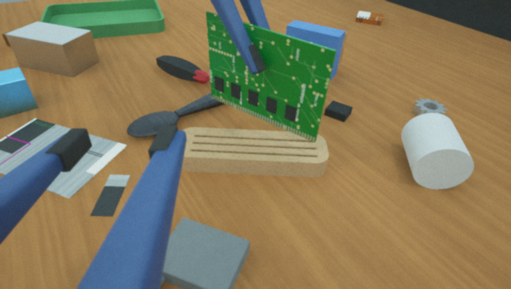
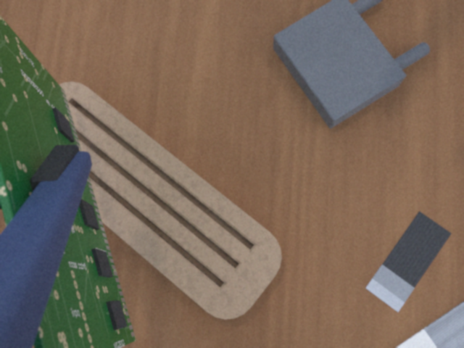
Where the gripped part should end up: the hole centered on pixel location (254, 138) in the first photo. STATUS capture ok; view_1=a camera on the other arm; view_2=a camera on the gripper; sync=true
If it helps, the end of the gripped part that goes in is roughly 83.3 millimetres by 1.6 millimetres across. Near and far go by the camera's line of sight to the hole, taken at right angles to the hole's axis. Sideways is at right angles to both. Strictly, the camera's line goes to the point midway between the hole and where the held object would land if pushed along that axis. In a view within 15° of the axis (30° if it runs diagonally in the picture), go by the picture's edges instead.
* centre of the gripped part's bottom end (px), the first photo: (260, 118)
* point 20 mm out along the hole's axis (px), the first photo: (256, 114)
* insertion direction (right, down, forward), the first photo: [-0.04, 0.77, 0.64]
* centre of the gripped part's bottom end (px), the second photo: (95, 207)
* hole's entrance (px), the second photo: (126, 205)
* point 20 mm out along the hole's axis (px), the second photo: (107, 195)
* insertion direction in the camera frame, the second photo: [0.06, 0.20, 0.98]
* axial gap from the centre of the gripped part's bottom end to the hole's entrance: 0.0129 m
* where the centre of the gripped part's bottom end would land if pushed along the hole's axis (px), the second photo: (108, 212)
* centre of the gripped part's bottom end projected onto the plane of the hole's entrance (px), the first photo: (259, 133)
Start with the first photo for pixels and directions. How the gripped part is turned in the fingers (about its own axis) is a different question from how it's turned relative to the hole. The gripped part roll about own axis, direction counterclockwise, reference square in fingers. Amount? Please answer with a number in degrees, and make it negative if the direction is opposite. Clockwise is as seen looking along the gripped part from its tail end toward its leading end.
18
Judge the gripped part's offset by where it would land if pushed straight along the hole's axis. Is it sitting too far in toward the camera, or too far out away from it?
Too far out away from it
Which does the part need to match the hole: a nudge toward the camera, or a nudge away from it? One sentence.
It needs a nudge toward the camera.
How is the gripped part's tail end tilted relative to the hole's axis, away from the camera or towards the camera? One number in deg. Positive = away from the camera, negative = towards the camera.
-4
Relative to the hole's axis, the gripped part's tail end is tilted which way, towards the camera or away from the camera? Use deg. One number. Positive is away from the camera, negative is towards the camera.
-4
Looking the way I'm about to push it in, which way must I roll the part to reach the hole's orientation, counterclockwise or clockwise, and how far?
Counterclockwise, 31°.
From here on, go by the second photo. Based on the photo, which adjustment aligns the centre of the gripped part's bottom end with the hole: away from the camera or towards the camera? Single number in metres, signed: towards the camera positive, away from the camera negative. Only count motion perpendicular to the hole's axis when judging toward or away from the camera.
0.0045
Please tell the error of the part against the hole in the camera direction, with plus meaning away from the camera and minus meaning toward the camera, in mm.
+4.5 mm
